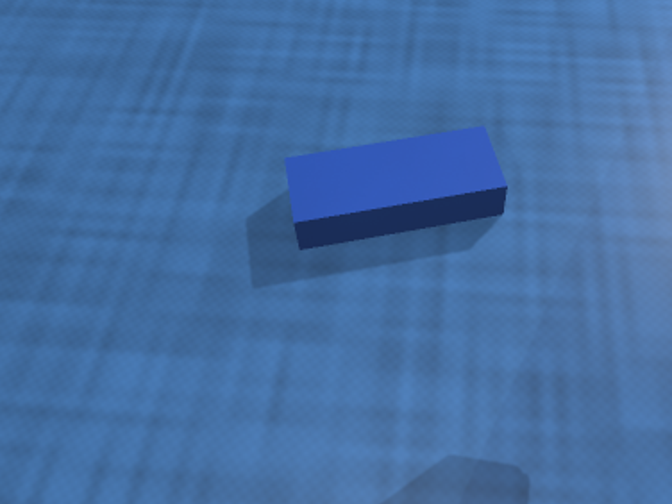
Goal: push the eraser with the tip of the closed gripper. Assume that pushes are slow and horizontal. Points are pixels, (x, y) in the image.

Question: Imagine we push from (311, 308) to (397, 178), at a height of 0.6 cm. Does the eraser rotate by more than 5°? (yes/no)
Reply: yes
